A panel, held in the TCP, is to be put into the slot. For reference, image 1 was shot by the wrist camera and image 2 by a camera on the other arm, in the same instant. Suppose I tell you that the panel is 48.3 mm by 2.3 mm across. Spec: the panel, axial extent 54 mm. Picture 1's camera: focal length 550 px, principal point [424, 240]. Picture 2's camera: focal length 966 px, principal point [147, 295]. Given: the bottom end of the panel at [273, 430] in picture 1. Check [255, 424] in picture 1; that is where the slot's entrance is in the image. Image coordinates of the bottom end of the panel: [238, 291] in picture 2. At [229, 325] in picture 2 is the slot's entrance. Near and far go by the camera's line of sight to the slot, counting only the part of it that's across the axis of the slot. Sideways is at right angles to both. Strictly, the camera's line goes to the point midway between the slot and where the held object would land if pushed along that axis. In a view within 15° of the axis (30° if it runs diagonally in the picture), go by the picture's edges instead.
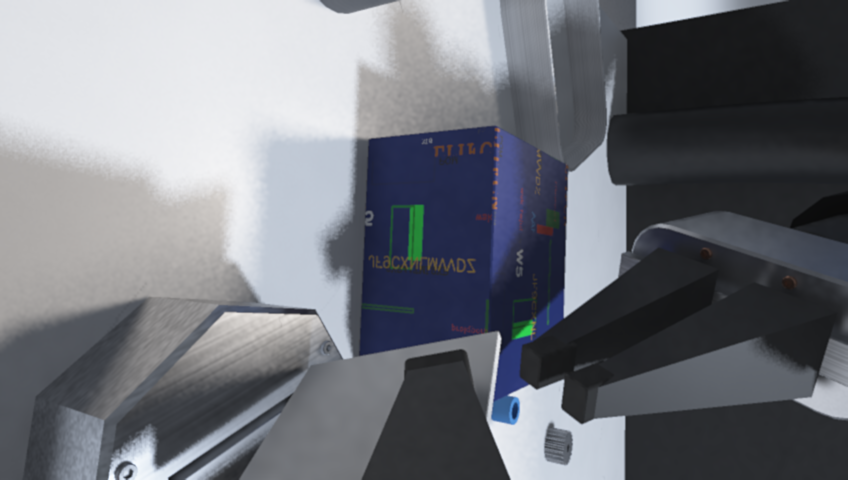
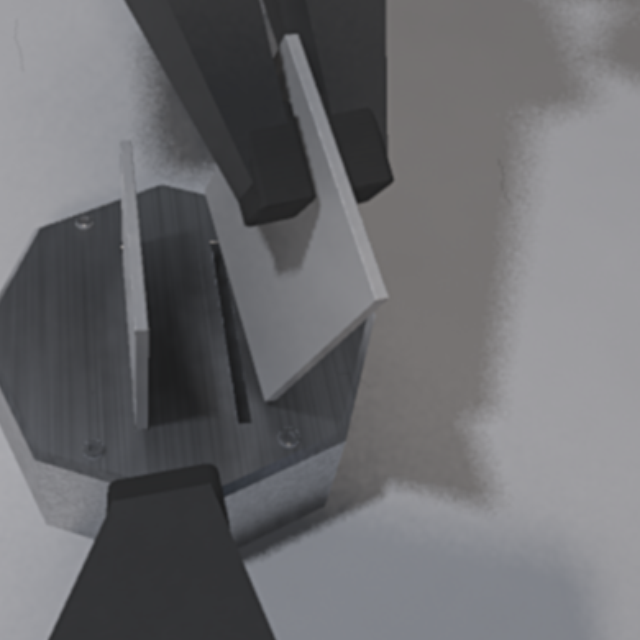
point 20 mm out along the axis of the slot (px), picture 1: [314, 440]
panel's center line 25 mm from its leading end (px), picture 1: [366, 416]
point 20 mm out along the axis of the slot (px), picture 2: [236, 265]
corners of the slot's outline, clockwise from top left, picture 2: [210, 241], [222, 241], [251, 422], [238, 423]
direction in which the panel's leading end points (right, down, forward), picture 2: [-0.20, 0.38, 0.90]
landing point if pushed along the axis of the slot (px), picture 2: [235, 317]
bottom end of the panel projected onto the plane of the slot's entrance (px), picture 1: [248, 423]
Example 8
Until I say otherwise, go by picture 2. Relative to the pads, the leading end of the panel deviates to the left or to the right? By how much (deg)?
left, 8°
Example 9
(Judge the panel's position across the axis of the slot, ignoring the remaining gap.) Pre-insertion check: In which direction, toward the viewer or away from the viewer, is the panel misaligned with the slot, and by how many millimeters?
Away from the viewer, 2.4 mm
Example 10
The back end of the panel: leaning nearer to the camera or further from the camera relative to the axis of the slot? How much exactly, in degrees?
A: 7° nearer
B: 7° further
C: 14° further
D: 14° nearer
D
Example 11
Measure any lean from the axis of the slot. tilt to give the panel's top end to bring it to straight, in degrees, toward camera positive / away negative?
-14°
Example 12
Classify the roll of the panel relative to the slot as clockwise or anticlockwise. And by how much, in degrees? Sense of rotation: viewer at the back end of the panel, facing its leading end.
anticlockwise, 11°
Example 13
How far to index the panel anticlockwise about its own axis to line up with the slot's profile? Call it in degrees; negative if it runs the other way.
-11
